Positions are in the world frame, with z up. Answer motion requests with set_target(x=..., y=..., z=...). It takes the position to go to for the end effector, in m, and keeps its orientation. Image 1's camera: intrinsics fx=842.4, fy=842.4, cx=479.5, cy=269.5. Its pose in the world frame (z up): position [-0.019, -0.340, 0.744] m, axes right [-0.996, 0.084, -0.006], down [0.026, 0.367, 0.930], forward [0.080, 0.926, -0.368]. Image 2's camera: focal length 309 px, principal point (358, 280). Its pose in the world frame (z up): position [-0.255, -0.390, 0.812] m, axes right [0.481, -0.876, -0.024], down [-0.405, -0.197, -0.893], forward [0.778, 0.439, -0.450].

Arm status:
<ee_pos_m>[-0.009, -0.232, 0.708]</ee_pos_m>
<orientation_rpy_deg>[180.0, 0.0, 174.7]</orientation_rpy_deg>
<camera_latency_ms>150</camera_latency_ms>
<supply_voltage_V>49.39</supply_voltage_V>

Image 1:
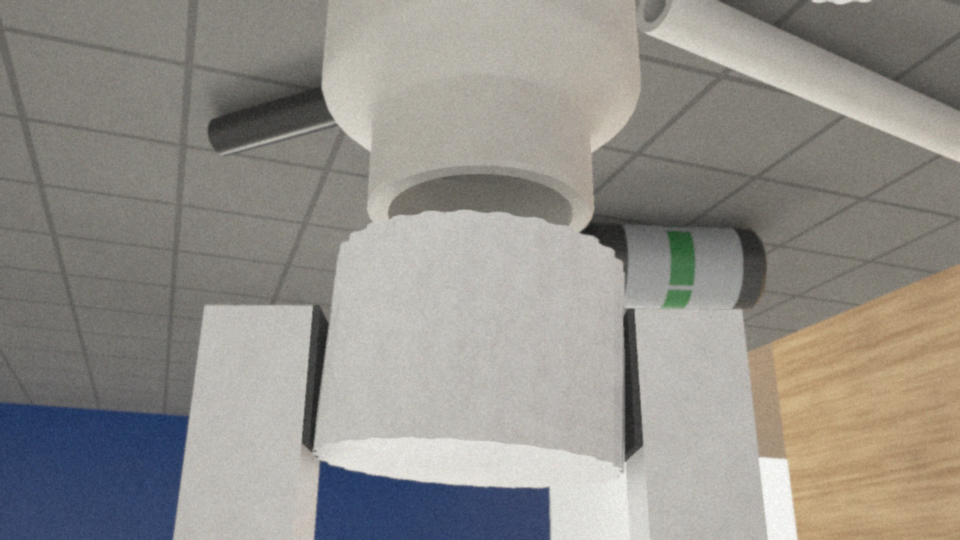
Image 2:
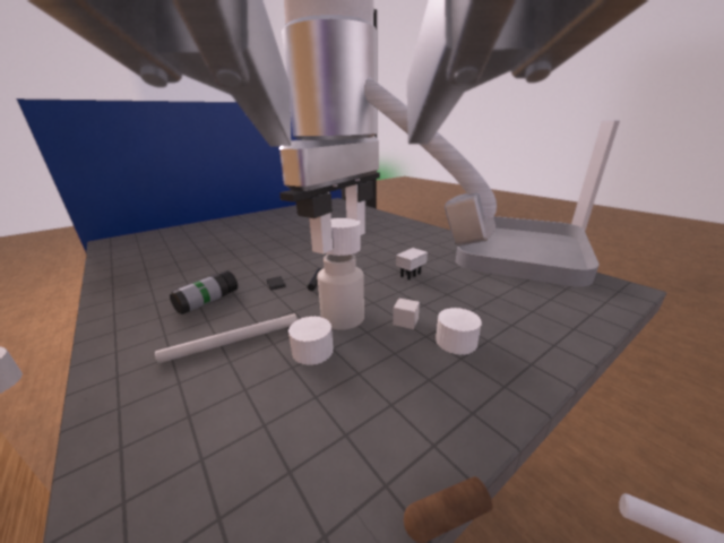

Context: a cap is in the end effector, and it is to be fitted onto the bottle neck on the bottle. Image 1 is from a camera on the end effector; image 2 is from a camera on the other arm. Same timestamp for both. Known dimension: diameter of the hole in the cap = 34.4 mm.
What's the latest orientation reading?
[180.0, 0.0, 174.7]
